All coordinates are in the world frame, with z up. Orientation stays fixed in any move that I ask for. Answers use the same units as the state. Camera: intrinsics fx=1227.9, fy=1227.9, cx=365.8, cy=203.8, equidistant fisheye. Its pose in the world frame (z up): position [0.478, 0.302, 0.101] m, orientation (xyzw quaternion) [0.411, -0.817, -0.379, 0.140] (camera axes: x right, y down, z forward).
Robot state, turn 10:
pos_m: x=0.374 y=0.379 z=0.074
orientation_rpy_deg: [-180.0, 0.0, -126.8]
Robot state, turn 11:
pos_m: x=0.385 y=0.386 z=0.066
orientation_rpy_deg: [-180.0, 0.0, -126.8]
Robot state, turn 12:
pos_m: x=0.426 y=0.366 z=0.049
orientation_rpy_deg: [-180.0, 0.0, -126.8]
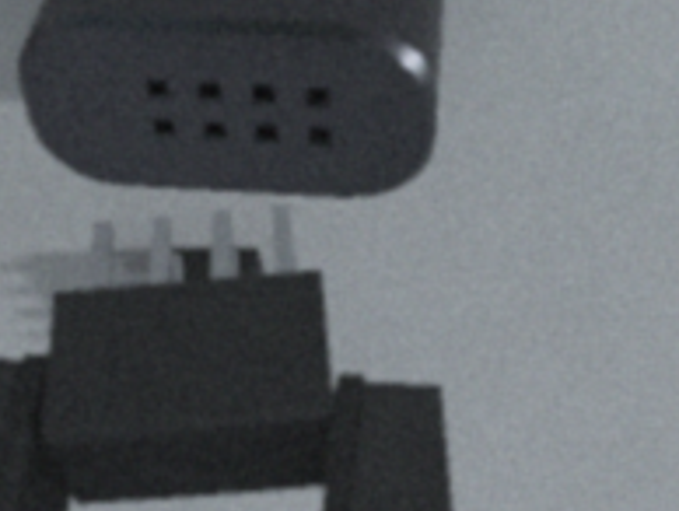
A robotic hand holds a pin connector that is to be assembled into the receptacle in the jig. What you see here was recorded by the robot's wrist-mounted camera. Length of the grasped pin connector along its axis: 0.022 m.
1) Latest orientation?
[-180.0, 0.0, -126.8]
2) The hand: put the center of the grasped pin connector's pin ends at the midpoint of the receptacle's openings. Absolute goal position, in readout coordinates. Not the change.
x=0.425 y=0.365 z=0.033
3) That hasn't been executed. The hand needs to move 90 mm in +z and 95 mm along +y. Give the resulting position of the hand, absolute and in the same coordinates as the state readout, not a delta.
x=0.426 y=0.461 z=0.139
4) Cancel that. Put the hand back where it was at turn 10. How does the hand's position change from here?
x=-0.052 y=0.013 z=0.025
